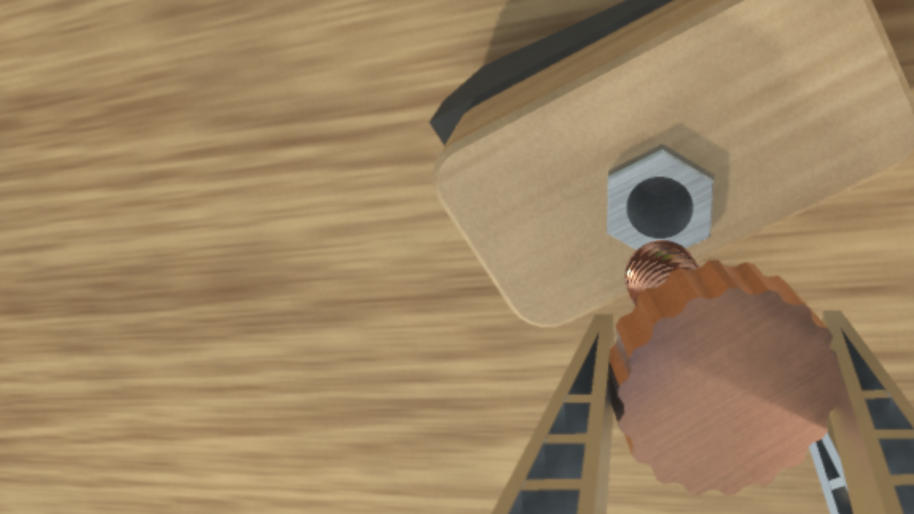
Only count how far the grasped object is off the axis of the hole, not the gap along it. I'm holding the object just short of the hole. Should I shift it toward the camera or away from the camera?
I should shift it away from the camera.
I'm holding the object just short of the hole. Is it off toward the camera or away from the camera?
It's off toward the camera.
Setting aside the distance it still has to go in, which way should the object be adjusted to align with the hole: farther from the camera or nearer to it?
Farther
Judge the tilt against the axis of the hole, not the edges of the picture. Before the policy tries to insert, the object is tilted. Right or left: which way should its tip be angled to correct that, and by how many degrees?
Right, 13 degrees
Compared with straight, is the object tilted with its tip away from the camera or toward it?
It's tilted with its tip away from the camera.
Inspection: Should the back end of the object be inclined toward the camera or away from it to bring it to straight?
The back end should be inclined 4° away from the camera.
